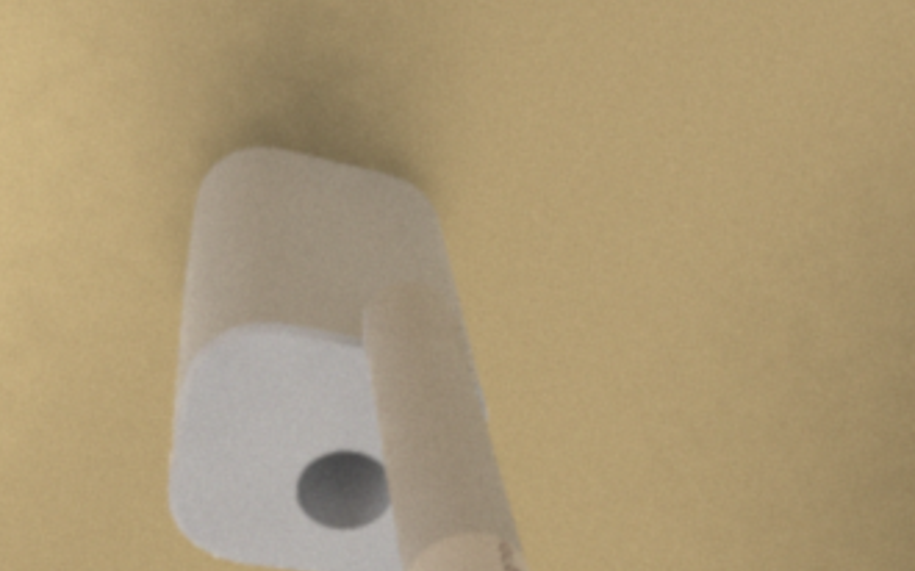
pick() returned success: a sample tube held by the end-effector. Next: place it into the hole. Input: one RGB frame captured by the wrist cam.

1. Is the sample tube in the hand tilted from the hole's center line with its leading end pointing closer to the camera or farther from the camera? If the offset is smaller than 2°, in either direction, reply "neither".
neither
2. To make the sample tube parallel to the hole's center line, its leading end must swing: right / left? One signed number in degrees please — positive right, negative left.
1
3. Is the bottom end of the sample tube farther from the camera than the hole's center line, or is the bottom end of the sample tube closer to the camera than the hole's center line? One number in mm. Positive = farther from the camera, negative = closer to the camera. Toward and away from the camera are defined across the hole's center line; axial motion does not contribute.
-24.4
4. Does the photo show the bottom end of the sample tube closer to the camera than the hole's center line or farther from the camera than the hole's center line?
Closer
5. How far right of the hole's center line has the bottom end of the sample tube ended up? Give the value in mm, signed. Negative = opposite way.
11.0
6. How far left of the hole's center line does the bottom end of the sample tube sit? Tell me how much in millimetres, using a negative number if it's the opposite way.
-11.0
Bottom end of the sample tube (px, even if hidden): [408, 321]
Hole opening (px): [345, 491]
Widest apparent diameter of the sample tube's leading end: 84 px
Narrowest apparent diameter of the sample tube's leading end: 77 px
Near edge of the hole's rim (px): [338, 451]
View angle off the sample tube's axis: 27°
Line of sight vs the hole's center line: 35°
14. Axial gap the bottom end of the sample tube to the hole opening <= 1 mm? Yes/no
Yes
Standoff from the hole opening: 0.3 mm
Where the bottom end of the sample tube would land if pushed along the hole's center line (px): [408, 319]
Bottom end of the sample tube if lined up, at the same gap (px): [345, 492]
